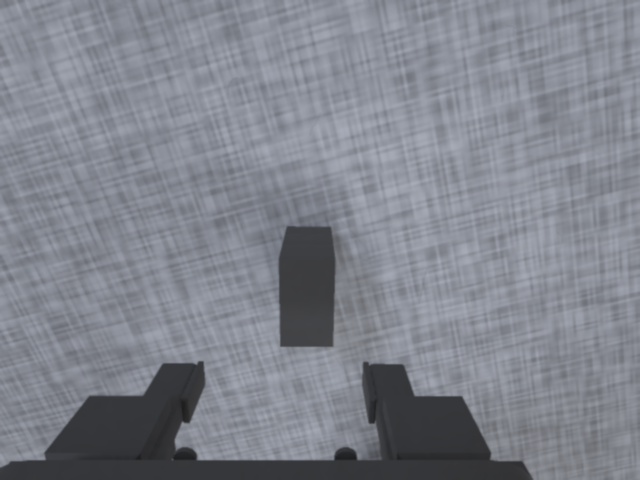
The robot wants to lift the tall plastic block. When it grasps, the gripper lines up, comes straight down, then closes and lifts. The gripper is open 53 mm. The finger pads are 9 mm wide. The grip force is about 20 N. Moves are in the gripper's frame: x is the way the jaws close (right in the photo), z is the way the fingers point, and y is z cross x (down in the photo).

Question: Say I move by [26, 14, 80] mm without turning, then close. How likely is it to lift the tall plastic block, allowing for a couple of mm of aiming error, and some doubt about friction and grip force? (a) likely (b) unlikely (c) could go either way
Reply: b

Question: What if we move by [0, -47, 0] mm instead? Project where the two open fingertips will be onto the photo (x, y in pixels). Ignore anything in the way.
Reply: [194, 237] and [368, 238]

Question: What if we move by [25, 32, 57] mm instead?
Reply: [289, 358] and [396, 358]

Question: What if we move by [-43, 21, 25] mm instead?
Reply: [118, 378] and [247, 378]

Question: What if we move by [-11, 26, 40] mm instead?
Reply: [206, 368] and [324, 368]

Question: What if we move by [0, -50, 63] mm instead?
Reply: [232, 191] and [351, 192]

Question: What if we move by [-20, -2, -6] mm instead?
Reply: [137, 377] and [302, 377]

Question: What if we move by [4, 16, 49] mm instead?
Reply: [242, 338] and [357, 338]
